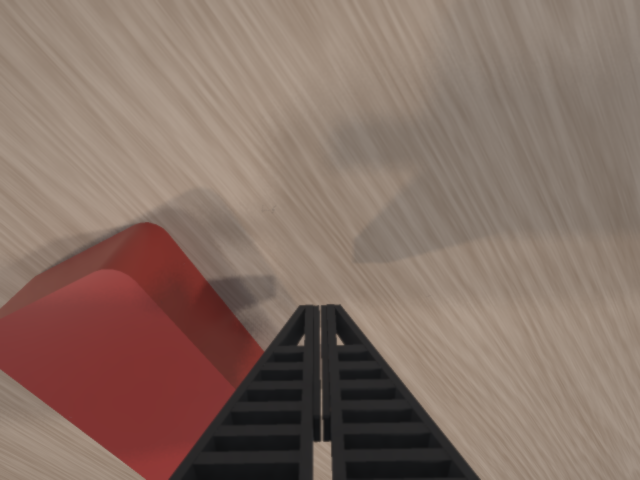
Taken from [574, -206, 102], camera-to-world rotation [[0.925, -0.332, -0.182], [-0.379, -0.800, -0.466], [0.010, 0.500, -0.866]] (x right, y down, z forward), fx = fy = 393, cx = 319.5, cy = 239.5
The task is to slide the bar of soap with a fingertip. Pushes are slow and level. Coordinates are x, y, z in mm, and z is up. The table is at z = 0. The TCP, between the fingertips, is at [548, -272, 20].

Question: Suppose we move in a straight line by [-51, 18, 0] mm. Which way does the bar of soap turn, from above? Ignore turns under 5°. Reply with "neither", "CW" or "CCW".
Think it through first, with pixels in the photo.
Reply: The push goes from [320, 316] to [124, 326].
In the photo, it goes mostly left.
The center of mass is at [156, 367]. Projected to the push's height, it's at [147, 387].
The push's line passes above the center of mass.
Pushing left, above the center of mass, turns it counterclockwise.
Answer: CCW

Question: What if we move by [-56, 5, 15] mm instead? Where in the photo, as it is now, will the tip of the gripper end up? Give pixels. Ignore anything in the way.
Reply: [111, 405]

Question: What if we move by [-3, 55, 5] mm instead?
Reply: [201, 140]

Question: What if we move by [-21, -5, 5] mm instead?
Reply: [255, 364]

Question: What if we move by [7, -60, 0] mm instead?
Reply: [406, 435]
